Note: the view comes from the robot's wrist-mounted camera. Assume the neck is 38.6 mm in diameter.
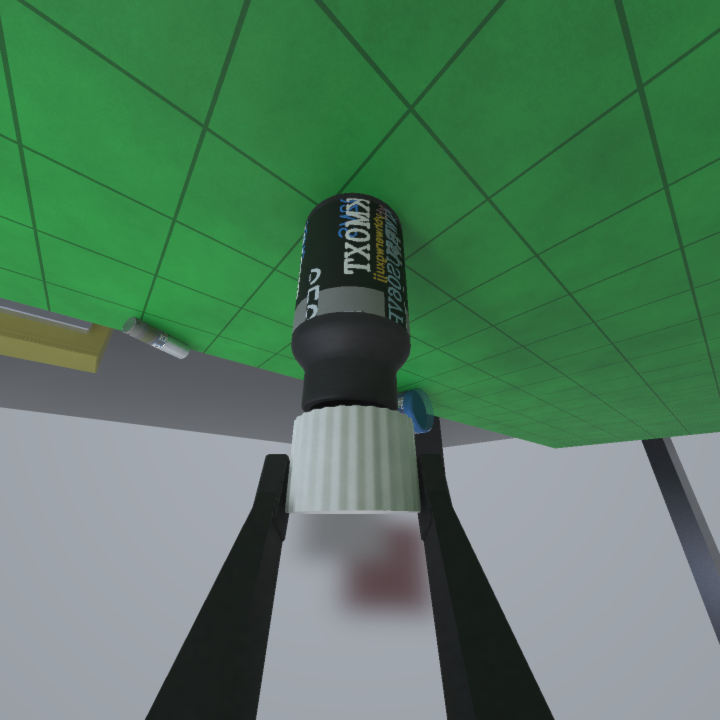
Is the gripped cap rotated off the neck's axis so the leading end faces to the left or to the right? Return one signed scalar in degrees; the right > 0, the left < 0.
0
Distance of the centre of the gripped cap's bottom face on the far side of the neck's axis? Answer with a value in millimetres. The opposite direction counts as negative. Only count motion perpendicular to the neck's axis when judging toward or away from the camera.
-2.9
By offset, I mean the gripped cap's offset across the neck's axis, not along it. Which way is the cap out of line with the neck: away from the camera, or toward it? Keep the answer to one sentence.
It is out of line toward the camera.
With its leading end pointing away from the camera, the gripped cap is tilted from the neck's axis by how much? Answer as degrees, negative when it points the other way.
4
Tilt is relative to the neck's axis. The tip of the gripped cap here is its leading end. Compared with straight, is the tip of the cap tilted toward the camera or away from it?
The tip is tilted 4° away from the camera.
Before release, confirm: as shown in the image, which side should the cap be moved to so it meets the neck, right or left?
Left
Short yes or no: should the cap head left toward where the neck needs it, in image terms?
Yes
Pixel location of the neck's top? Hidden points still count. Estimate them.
[349, 411]
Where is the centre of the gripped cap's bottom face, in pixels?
[353, 425]
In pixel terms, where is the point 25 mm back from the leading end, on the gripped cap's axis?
[353, 496]
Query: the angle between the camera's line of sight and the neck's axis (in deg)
75°
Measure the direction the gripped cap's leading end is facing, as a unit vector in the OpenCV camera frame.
[0.00, -0.88, 0.48]
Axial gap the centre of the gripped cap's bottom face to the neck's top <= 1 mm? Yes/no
No
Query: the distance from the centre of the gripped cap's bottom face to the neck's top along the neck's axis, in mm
6.2 mm
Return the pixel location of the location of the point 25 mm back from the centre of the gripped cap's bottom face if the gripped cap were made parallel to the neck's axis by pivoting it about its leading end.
[352, 497]
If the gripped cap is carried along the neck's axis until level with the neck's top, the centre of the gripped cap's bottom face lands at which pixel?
[354, 409]
